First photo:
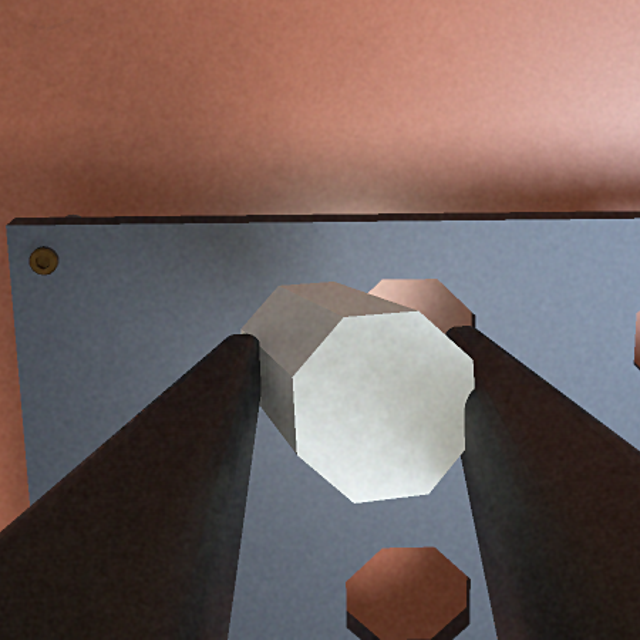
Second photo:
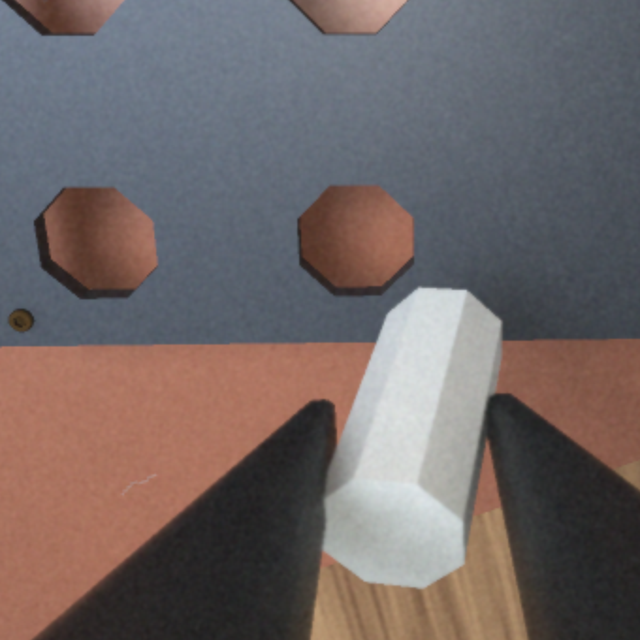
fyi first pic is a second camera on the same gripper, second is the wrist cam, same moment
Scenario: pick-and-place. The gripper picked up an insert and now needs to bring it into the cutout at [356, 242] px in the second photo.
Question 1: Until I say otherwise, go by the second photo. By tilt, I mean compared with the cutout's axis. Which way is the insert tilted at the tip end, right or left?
Right

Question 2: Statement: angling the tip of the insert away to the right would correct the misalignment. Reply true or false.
false

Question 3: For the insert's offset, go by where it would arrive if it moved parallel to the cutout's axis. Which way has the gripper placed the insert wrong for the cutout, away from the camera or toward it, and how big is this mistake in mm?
Away from the camera, 8 mm.

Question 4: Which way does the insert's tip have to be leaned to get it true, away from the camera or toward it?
Away

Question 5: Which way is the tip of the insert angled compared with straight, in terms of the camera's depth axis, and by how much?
Toward the camera, 13°

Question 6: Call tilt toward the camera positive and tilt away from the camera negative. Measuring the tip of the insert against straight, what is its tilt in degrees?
+13°

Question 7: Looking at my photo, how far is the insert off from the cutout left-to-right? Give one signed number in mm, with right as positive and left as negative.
+15 mm
